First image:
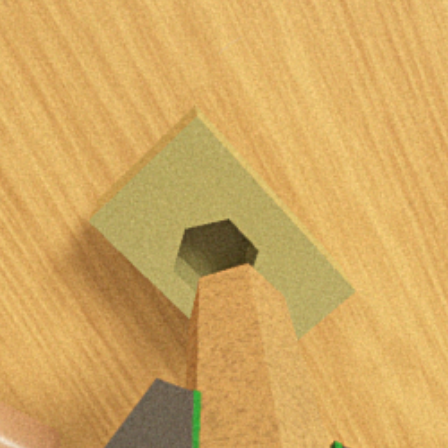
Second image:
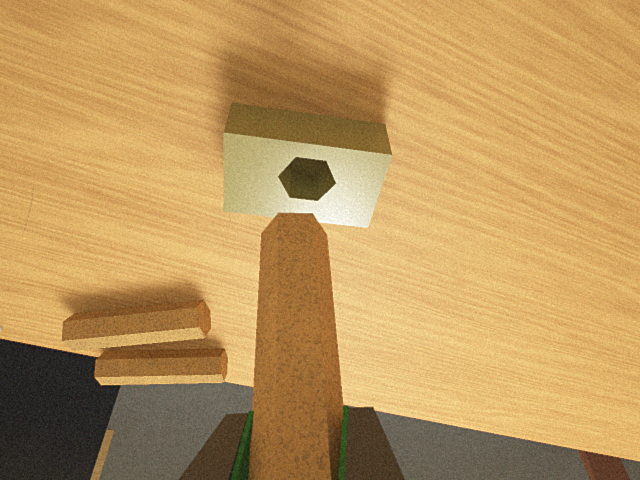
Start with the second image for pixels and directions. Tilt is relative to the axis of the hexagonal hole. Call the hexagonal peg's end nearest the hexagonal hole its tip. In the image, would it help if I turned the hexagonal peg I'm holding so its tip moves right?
Yes
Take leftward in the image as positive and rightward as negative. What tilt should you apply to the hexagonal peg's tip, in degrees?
-2.5°
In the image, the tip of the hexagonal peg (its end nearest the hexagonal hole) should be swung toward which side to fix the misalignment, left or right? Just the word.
right
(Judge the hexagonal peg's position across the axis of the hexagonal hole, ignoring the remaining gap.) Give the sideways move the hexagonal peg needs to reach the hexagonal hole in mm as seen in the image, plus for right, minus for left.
+4.2 mm
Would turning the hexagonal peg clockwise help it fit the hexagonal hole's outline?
Yes.
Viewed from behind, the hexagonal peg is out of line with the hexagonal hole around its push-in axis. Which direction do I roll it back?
Clockwise
